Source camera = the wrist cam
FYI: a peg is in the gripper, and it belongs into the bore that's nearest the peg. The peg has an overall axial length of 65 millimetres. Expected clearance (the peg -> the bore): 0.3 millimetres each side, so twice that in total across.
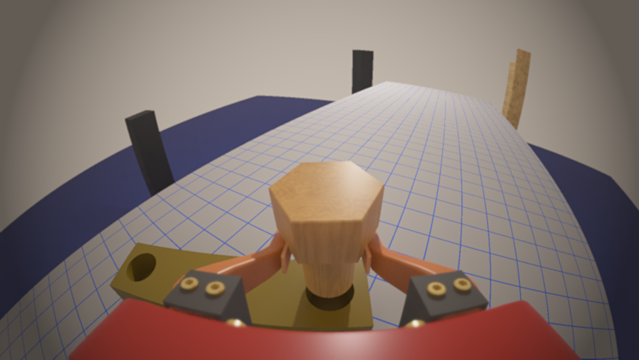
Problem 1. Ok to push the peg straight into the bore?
Not yet. Move the peg 0.8 mm to the right and 4.7 mm nearer to the camera. Then guide it straight in.
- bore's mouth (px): (329, 289)
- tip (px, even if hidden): (328, 278)
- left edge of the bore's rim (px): (305, 289)
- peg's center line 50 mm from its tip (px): (327, 214)
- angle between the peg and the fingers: 68.8 degrees
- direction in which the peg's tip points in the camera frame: [0.04, 0.84, 0.54]
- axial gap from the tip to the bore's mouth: 5.6 mm
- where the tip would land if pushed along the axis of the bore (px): (328, 283)
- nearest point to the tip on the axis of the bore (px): (330, 285)
